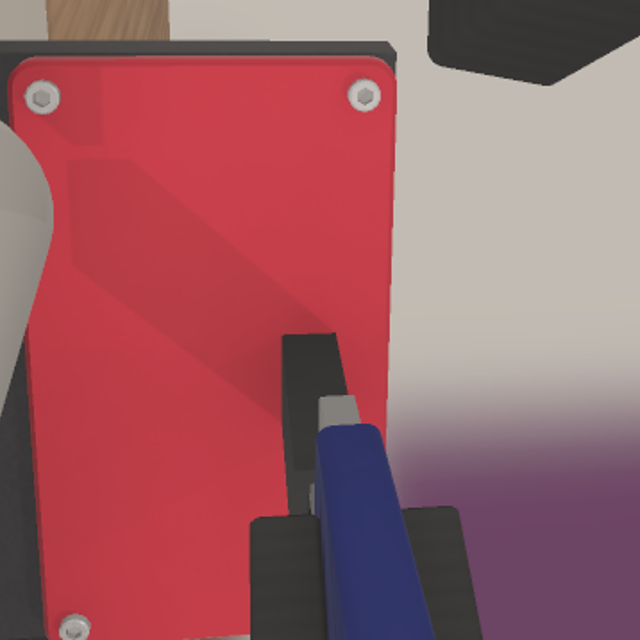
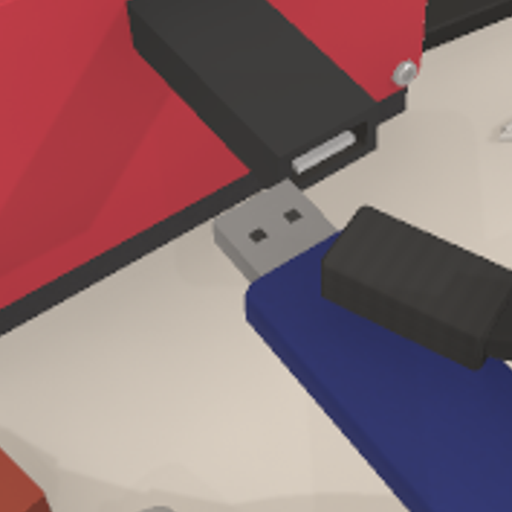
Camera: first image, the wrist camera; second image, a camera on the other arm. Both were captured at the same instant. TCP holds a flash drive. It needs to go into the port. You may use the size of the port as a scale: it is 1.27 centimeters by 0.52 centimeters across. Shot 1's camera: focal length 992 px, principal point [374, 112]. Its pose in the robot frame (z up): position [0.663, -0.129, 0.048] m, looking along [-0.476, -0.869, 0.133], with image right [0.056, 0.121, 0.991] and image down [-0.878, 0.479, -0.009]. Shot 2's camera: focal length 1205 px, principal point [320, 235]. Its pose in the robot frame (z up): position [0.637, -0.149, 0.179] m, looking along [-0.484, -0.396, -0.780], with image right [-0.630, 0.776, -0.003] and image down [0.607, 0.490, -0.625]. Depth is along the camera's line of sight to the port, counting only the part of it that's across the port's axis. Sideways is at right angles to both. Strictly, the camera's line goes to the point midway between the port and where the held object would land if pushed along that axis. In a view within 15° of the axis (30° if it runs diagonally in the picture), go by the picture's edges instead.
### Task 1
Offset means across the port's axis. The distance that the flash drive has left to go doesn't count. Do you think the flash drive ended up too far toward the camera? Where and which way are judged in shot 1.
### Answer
Yes
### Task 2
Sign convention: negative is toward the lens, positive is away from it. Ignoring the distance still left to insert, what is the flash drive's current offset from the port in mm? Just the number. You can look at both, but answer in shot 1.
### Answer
-14.2
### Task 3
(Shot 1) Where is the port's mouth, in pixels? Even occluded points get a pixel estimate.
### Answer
[327, 524]
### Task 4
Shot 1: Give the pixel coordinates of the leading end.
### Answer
[336, 437]
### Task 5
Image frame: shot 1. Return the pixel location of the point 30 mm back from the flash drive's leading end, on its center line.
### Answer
[367, 606]
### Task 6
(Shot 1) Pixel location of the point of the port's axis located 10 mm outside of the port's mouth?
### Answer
[334, 576]
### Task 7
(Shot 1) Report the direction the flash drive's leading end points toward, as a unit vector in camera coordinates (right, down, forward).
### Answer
[-0.14, -0.24, 0.96]
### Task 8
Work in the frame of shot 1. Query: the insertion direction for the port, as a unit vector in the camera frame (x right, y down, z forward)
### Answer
[-0.13, -0.25, 0.96]
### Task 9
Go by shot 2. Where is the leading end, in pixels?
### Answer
[250, 209]
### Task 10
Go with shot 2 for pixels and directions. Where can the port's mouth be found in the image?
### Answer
[329, 153]
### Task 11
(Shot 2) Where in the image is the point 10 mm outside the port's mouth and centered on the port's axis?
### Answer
[375, 198]
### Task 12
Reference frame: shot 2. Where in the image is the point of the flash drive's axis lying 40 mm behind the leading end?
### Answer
[451, 427]
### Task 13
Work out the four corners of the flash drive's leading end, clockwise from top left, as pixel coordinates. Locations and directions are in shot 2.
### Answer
[210, 219], [288, 176], [289, 199], [213, 242]
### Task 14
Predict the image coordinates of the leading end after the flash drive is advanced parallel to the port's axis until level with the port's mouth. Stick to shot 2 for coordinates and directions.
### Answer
[241, 199]
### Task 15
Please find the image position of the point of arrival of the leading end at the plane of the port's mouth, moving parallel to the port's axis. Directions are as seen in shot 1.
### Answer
[334, 427]
